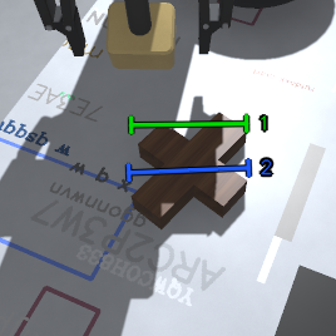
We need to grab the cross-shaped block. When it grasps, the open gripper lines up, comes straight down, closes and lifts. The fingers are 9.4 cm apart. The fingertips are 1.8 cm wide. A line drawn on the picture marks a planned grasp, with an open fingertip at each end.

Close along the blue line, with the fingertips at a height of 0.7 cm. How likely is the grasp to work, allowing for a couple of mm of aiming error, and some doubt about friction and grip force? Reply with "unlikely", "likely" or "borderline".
likely
